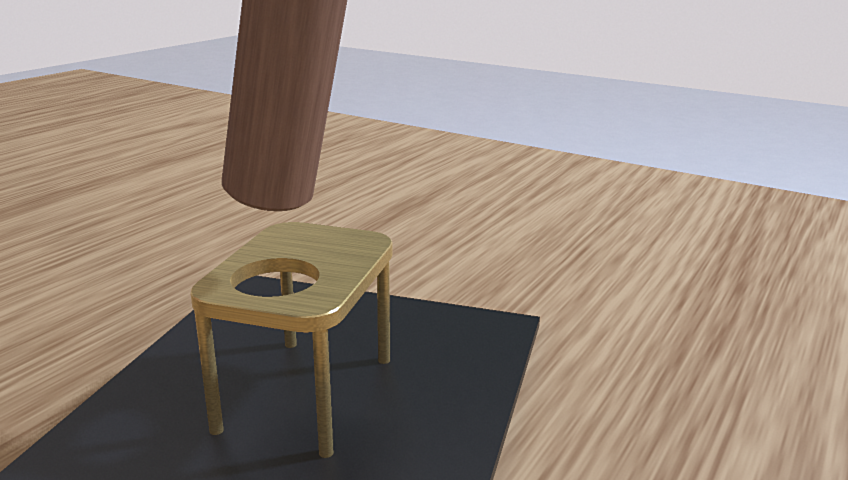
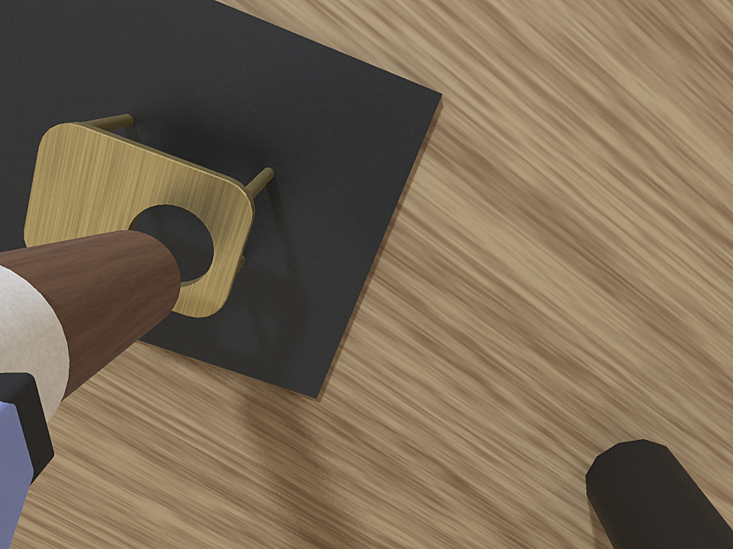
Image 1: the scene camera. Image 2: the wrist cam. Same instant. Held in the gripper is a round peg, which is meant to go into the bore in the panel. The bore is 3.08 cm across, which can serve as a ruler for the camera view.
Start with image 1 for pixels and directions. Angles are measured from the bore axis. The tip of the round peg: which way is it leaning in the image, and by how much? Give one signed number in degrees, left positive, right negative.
11°
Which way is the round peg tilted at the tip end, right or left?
Left
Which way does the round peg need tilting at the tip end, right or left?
Right
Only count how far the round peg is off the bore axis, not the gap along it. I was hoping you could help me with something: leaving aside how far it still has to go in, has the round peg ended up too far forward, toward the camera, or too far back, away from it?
back
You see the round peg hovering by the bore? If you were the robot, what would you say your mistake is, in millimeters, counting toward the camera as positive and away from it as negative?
-2.0 mm
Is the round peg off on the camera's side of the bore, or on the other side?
the other side
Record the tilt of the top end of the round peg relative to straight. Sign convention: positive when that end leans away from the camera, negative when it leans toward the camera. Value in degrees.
-6°
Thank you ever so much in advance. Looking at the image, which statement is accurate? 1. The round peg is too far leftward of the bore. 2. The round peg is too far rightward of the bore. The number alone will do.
1
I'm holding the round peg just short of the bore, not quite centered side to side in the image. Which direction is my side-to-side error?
Leftward.
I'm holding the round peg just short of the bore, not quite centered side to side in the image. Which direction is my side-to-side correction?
Rightward.
